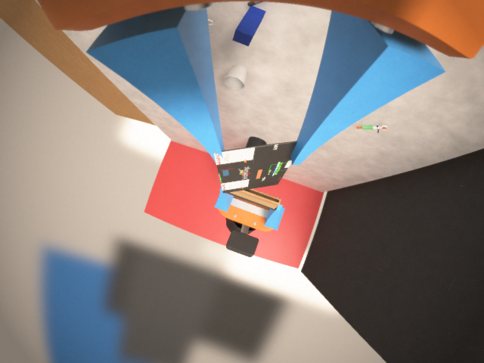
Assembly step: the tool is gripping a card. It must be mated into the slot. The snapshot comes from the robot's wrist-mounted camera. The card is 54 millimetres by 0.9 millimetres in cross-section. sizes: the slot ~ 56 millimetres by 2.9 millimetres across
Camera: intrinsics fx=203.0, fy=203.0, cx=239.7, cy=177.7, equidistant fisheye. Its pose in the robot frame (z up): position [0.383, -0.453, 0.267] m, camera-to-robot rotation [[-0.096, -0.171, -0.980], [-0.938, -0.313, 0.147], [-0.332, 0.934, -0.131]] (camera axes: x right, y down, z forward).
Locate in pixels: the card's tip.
(250, 188)
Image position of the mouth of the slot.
(252, 191)
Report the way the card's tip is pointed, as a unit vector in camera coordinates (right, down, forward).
[-0.02, 0.33, 0.94]
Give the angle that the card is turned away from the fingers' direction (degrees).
2.1
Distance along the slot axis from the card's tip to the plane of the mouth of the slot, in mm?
Unclear from nearly end-on: about 0 to 6 mm. A look from the side would settle it.
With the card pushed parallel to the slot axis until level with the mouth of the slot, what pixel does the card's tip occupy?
(250, 189)
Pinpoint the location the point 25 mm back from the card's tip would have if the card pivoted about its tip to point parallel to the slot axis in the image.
(251, 182)
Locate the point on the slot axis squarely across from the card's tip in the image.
(252, 191)
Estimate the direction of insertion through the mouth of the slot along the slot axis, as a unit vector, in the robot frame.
[-0.99, 0.03, 0.11]
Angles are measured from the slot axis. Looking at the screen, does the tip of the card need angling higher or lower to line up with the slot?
Higher
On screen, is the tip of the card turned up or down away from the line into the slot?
down
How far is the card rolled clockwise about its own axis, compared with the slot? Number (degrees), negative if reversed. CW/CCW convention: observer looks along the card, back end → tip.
-30.5
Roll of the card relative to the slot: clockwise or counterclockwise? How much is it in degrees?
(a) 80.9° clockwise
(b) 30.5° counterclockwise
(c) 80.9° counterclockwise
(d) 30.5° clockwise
b
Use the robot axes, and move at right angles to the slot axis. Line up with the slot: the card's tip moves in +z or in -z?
+z
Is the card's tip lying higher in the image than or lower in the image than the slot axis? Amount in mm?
3 mm higher
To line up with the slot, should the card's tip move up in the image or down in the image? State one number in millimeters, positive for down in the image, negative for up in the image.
3
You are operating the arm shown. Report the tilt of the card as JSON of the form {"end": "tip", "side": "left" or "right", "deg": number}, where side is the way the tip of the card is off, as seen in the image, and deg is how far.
{"end": "tip", "side": "left", "deg": 2.7}
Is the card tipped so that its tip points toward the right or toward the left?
Its tip points toward the left.
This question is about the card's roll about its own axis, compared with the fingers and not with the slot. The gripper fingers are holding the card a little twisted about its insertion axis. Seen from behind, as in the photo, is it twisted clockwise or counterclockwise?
Counterclockwise
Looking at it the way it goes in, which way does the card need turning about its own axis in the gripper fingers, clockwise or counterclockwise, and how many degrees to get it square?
10.0° clockwise
